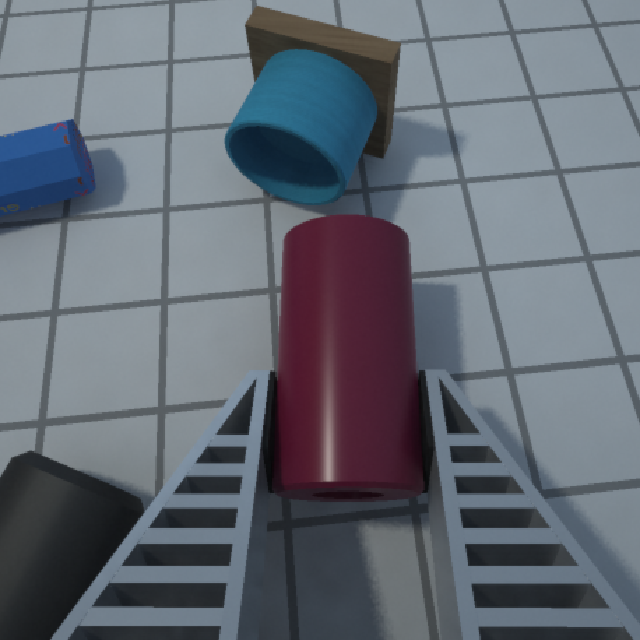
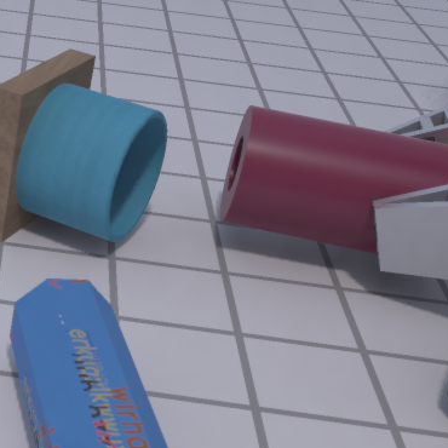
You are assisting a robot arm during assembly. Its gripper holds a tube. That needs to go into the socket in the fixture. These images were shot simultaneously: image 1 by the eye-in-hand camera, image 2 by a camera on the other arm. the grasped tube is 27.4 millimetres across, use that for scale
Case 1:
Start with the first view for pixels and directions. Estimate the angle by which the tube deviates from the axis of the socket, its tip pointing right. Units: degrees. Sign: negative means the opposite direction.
-20.3
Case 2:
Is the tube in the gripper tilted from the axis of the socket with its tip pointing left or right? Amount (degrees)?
left, 20.3°
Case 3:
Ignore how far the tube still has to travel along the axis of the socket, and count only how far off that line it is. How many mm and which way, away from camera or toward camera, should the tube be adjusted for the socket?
7 mm away from the camera.
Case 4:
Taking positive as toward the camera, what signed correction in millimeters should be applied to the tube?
-7 mm
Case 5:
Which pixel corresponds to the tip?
(346, 245)
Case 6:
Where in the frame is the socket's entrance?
(283, 166)
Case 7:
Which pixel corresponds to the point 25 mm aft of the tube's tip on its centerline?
(347, 358)
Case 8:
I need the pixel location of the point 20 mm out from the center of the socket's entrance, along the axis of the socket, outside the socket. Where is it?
(248, 236)
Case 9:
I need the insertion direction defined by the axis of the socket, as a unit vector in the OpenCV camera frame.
[0.35, -0.82, 0.46]
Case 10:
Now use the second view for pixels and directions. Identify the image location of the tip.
(235, 163)
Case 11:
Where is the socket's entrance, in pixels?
(138, 177)
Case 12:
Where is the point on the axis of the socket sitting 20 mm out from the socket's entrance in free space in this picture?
(221, 206)
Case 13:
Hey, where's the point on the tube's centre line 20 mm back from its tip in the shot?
(322, 181)
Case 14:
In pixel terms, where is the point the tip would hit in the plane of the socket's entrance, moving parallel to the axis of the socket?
(175, 144)
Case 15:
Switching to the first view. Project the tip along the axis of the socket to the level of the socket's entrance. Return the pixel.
(369, 189)
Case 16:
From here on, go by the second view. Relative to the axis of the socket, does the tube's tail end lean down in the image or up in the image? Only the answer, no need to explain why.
up
